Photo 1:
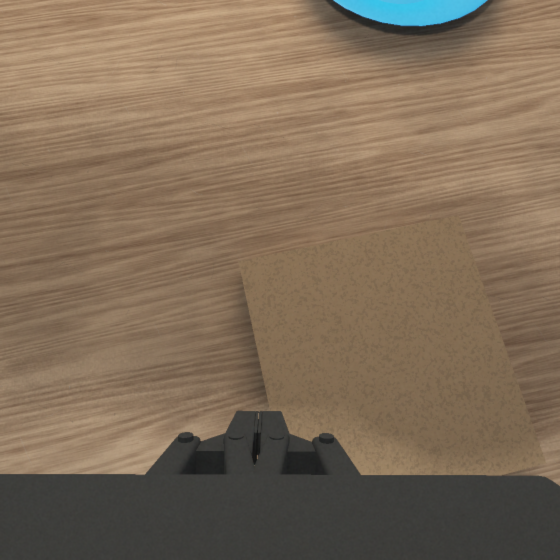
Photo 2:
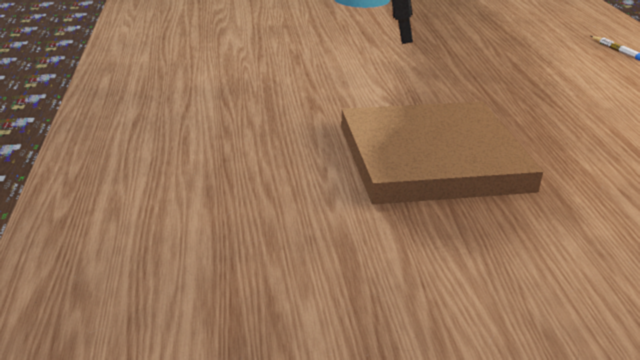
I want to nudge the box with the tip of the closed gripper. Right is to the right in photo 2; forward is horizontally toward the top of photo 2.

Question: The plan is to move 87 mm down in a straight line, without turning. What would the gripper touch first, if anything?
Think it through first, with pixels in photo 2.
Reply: Path of the gripper's tip: (407, 40) to (399, 121)
Height above the table: 88 mm to 1 mm
After 67 mm, a finger hits the box at (395, 106).
Answer: The box
